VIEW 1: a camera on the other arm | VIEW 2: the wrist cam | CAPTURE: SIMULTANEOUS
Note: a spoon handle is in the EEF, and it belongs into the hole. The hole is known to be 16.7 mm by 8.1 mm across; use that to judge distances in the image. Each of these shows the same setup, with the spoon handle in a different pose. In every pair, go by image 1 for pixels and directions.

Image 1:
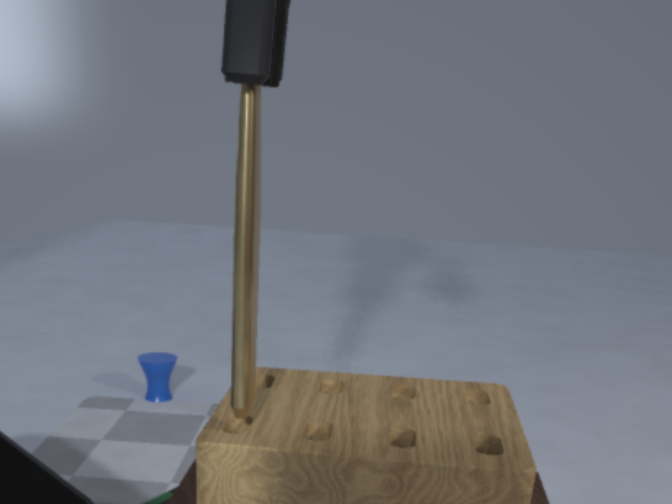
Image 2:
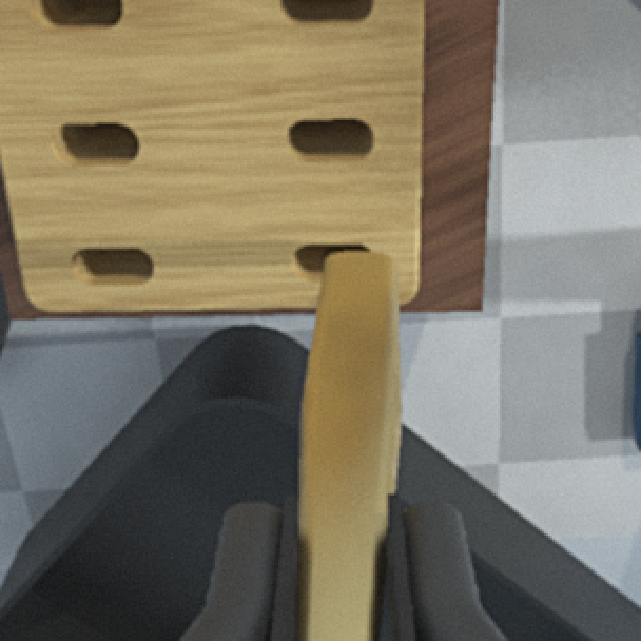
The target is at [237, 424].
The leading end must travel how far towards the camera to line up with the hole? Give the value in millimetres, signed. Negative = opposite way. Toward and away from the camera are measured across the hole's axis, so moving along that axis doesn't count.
-5.8
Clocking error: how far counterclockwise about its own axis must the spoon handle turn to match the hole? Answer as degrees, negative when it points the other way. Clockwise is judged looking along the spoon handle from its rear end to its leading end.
1
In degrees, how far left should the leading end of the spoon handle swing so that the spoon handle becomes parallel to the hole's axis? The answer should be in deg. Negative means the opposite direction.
0

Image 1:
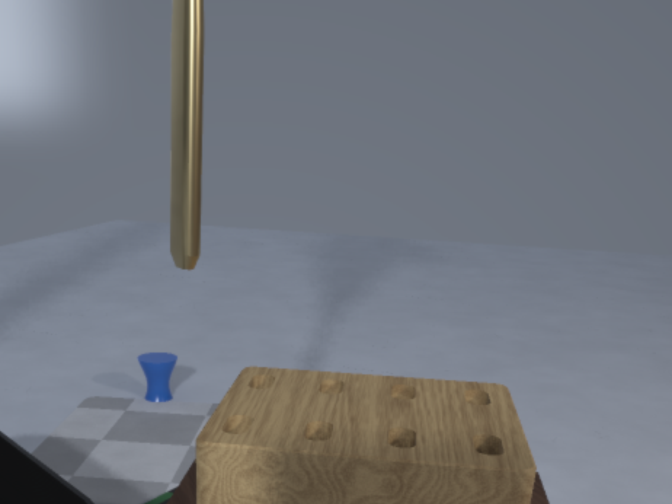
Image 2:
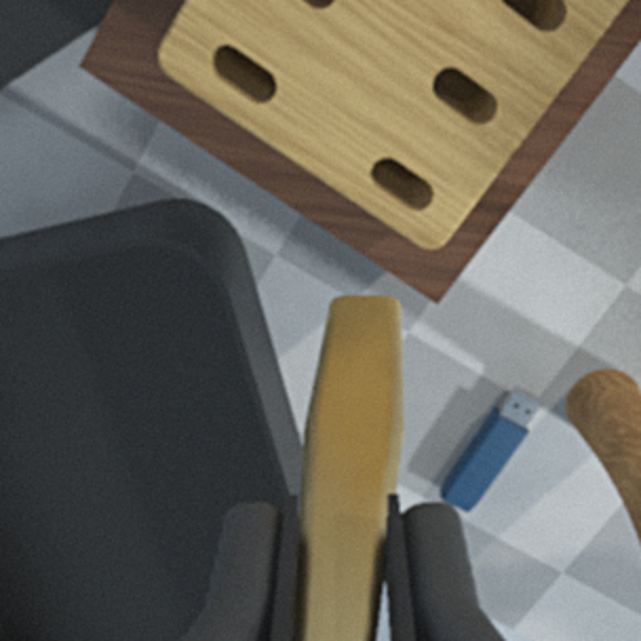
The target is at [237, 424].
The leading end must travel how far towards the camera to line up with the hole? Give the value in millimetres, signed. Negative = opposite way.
3.7
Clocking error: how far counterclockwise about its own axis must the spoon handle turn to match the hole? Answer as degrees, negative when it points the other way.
-34
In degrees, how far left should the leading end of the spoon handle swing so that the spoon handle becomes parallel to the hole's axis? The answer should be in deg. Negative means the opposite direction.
-1

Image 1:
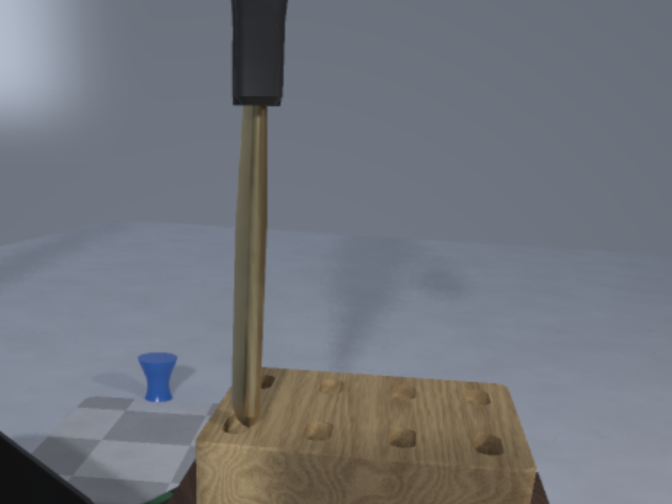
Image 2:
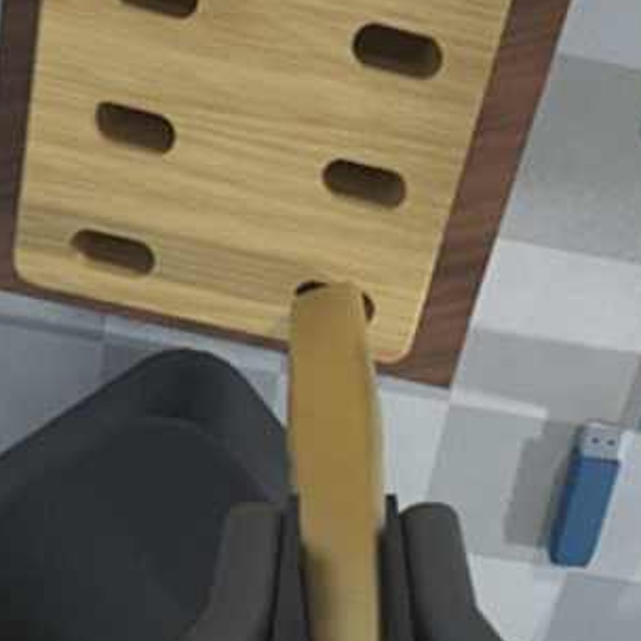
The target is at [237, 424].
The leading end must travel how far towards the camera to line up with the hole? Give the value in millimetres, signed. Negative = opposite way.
1.8
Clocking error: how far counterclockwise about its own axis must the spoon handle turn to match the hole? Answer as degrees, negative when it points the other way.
-32
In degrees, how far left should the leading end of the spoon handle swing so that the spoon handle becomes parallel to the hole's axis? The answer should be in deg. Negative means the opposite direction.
-1
